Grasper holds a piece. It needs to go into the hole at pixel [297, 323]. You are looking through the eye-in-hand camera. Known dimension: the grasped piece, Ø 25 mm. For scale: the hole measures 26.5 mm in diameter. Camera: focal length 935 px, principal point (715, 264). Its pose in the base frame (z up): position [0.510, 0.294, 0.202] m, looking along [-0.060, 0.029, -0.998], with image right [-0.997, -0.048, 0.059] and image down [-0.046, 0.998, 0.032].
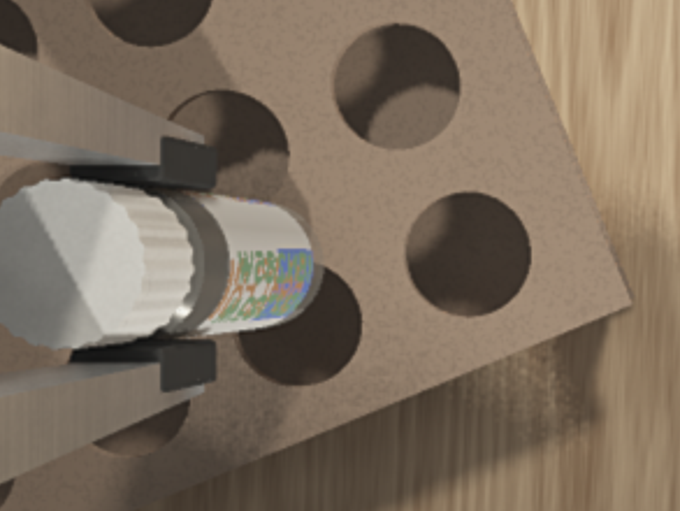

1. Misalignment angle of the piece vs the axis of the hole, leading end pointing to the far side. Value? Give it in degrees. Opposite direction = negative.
-3.0
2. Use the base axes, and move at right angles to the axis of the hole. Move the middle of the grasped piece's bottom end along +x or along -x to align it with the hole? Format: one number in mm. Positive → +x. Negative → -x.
-5.5
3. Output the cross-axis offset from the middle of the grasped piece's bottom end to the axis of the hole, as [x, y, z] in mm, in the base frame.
[-5.5, 12.2, 0.0]
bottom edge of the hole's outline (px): (308, 386)
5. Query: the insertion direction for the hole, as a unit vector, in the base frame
[0.00, 0.00, -1.00]
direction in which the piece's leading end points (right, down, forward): [0.00, 0.00, 1.00]
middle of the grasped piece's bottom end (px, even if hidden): (266, 264)
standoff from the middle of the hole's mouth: 2.8 mm
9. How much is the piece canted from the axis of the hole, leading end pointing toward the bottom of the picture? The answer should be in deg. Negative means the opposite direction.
2.4
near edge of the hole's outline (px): (361, 313)
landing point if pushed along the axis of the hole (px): (272, 263)
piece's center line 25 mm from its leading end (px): (198, 264)
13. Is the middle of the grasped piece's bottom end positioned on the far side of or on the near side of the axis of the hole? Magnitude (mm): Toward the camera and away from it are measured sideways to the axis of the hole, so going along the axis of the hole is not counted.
far side, 2.9 mm
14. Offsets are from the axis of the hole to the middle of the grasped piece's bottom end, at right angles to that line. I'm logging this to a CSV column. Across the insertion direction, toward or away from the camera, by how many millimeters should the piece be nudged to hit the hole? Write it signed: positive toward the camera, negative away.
2.9
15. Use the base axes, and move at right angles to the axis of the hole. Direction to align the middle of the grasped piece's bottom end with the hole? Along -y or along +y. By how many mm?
+y, 12.2 mm
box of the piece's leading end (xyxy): [215, 212, 318, 315]
